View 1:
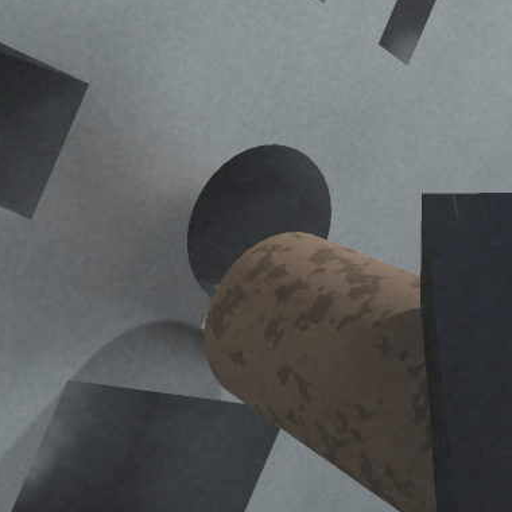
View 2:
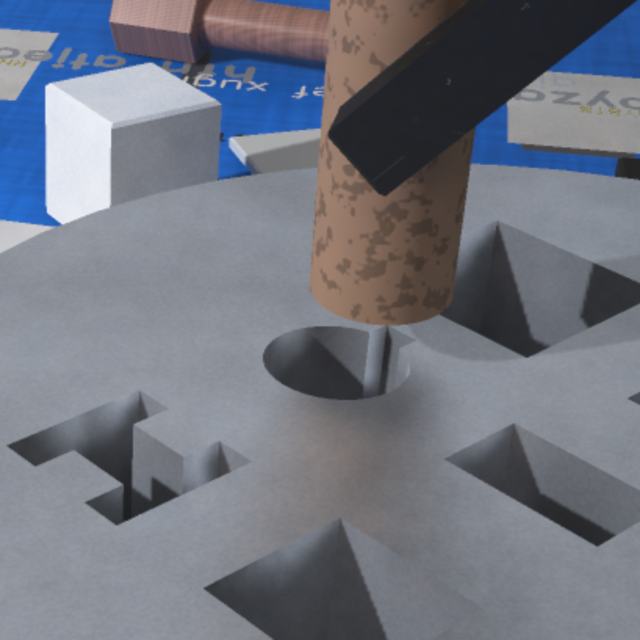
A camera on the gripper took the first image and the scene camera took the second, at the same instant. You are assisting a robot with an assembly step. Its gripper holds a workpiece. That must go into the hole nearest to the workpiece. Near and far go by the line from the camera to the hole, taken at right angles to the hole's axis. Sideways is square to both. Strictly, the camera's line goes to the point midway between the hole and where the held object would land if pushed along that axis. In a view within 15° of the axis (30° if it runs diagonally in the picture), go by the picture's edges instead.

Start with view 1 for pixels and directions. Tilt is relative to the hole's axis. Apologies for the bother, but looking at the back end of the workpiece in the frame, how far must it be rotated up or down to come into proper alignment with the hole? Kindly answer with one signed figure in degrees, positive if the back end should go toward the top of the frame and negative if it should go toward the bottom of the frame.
-2°
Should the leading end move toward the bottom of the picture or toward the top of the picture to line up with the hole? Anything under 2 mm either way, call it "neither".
Up
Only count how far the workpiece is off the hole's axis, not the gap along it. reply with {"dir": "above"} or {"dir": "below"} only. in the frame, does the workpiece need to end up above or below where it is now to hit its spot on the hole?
{"dir": "above"}
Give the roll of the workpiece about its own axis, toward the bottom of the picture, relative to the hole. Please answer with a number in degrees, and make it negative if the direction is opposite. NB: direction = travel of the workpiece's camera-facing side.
34
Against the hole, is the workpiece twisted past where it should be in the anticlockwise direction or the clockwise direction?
anticlockwise
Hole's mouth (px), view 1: (264, 228)
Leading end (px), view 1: (283, 317)
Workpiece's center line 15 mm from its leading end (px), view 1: (350, 353)
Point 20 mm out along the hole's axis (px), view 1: (348, 269)
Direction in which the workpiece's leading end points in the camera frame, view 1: [-0.70, -0.25, 0.67]
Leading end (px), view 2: (380, 288)
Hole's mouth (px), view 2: (336, 361)
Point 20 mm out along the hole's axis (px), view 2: (346, 262)
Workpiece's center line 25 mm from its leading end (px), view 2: (394, 161)
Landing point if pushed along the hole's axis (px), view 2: (374, 342)
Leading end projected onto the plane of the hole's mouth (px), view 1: (240, 291)
